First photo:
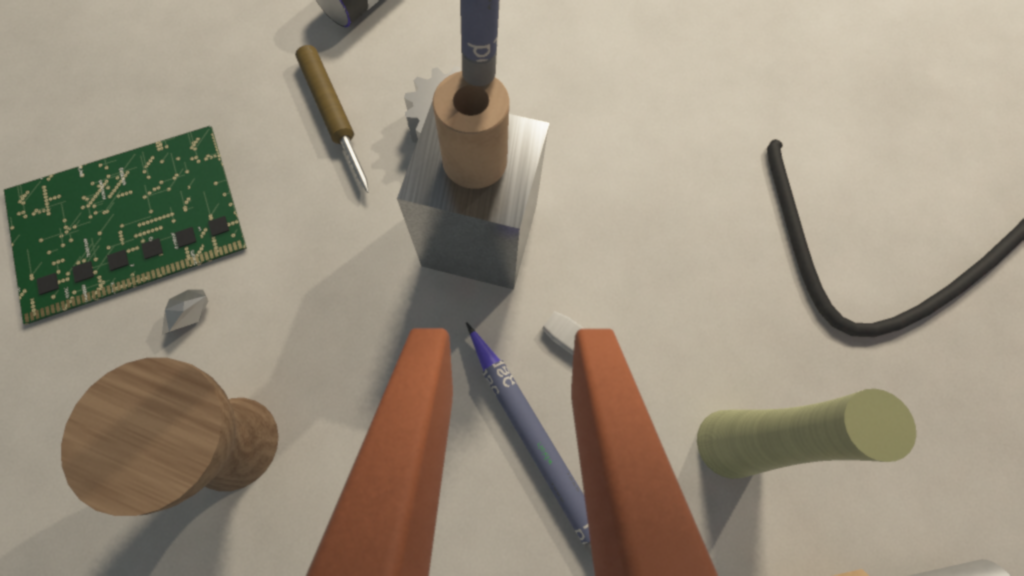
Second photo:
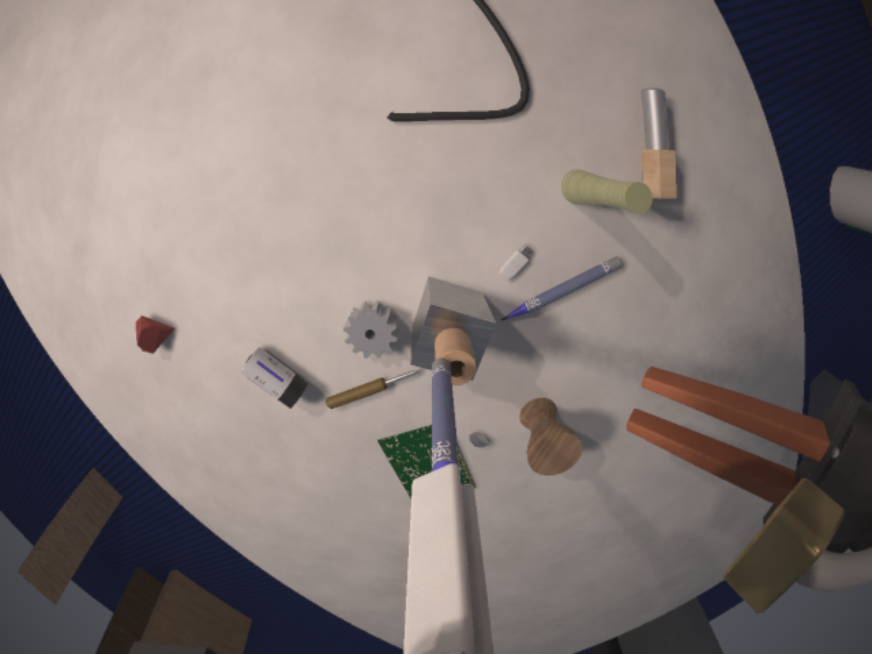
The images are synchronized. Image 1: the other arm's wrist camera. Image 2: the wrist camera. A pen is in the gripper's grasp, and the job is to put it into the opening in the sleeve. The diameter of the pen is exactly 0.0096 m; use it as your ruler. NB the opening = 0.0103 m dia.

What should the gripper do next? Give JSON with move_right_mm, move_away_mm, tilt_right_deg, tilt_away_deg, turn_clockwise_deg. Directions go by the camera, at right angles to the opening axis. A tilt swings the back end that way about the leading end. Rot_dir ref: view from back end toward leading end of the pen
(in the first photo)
{"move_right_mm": -2.6, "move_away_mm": -8.3, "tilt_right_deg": -2, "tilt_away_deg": -1, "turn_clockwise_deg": 0}
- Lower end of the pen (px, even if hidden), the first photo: (478, 75)
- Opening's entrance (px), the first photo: (471, 100)
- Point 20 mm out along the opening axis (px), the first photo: (467, 47)
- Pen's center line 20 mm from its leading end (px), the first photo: (479, 17)
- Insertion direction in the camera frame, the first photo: [-0.03, 0.32, 0.95]
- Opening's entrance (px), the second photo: (456, 368)
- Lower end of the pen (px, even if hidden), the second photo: (441, 365)
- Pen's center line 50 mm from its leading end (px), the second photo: (443, 418)
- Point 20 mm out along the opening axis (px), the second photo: (459, 388)
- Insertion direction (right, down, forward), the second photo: [-0.04, -0.40, 0.91]
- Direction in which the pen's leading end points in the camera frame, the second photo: [-0.01, -0.37, 0.93]
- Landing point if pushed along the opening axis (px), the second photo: (441, 365)
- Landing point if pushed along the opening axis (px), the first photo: (478, 75)

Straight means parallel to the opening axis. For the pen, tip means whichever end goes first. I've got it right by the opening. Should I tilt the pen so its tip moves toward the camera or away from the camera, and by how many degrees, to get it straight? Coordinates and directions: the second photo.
Tip toward the camera, 3°

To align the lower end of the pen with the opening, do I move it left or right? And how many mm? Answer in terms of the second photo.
Right, 8 mm

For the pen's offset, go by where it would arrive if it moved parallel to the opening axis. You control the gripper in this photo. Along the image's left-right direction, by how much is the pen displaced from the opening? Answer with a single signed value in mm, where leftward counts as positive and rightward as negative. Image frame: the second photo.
+8 mm
